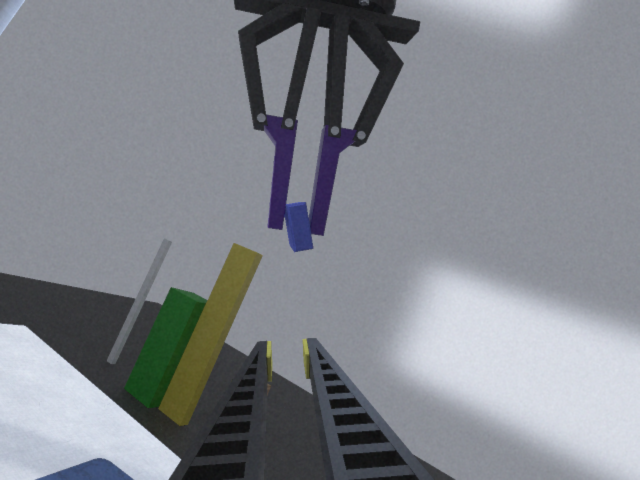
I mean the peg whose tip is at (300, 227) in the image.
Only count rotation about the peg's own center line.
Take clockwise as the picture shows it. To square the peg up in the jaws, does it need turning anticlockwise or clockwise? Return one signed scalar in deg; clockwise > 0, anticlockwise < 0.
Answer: +18

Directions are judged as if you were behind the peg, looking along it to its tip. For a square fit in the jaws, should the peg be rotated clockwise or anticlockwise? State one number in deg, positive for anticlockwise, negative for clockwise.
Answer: +18
